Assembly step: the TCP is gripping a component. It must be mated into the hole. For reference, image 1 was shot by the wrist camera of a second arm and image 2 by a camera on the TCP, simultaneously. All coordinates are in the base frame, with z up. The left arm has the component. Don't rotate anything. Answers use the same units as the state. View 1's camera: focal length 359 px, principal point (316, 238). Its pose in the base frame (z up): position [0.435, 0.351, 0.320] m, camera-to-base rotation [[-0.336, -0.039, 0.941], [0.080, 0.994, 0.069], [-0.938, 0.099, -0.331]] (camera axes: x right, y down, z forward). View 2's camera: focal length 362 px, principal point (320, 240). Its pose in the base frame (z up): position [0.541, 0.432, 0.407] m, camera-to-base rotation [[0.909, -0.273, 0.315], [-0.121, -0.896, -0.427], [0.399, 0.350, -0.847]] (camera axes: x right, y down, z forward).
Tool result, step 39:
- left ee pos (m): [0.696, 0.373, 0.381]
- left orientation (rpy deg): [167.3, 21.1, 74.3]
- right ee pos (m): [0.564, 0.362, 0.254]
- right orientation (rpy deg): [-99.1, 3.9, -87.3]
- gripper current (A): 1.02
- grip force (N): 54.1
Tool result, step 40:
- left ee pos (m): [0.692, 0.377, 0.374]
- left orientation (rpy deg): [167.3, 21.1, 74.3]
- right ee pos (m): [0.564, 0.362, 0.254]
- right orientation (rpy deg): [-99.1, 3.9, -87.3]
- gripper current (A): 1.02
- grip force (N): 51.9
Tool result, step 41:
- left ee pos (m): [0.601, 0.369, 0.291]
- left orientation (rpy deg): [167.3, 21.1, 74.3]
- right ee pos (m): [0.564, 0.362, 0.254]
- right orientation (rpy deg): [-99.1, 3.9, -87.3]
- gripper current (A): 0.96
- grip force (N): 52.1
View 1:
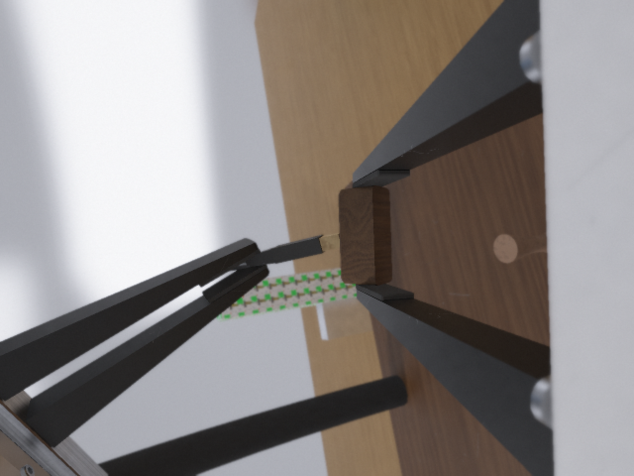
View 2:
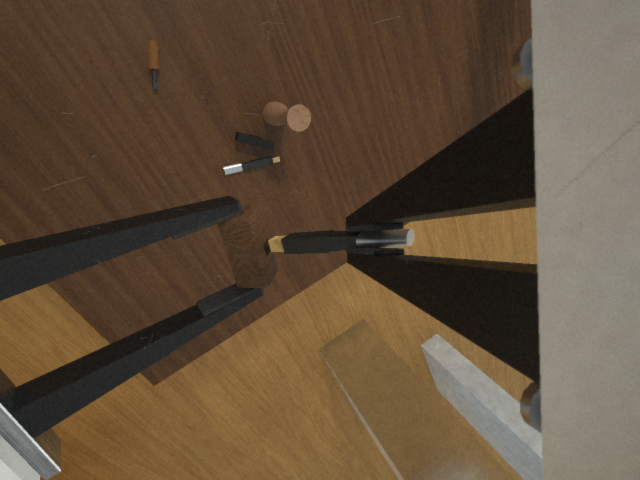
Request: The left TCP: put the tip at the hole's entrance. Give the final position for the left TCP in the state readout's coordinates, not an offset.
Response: [0.598, 0.367, 0.289]
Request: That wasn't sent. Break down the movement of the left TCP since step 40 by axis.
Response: [-0.091, -0.008, -0.083]
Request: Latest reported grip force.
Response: 52.1 N
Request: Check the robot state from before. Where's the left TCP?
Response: [0.601, 0.369, 0.291]
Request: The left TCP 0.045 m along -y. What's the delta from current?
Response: [0.000, -0.045, 0.000]
